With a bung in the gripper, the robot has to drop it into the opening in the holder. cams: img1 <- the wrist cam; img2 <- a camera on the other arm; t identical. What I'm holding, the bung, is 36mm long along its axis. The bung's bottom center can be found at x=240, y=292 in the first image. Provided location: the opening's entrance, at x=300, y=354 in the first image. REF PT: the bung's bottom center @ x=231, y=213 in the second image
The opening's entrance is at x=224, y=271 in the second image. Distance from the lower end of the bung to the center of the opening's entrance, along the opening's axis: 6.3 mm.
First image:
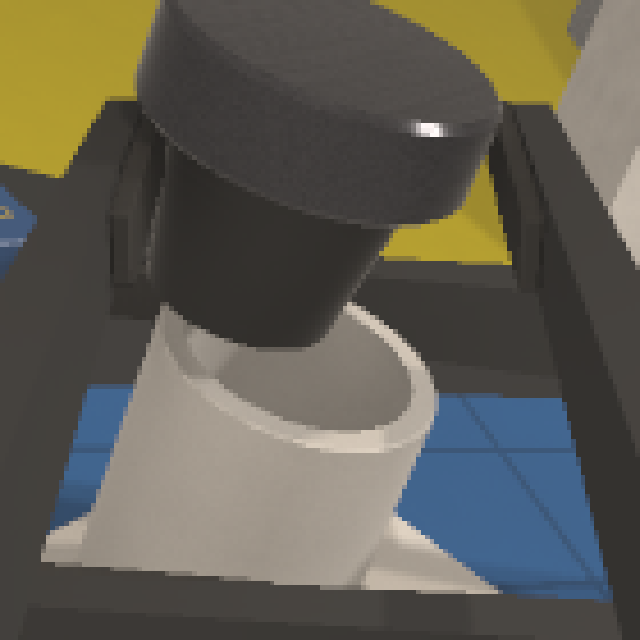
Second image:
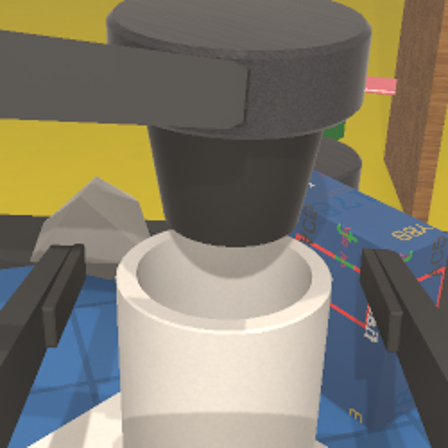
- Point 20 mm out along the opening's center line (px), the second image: x=227, y=166
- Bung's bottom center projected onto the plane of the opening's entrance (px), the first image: x=225, y=333
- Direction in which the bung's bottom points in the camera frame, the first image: [-0.35, 0.87, 0.35]
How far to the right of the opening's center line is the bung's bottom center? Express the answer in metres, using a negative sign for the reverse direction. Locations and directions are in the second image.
+0.0009
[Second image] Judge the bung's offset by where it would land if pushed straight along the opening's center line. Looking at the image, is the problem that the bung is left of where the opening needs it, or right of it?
It's right of it.
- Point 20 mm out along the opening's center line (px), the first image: x=350, y=224
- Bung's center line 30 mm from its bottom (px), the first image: x=320, y=86
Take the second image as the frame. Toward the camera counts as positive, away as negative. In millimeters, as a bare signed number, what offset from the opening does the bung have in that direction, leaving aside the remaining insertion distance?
-10.2
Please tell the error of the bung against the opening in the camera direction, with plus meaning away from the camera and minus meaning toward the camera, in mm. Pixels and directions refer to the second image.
+10.2 mm
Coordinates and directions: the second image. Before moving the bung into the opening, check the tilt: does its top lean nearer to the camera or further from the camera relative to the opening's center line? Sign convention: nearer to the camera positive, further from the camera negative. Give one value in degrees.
+1
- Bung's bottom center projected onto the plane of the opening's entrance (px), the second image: x=230, y=244
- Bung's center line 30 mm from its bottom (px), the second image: x=238, y=53
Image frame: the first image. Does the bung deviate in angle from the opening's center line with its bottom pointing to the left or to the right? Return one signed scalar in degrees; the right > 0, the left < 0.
-1
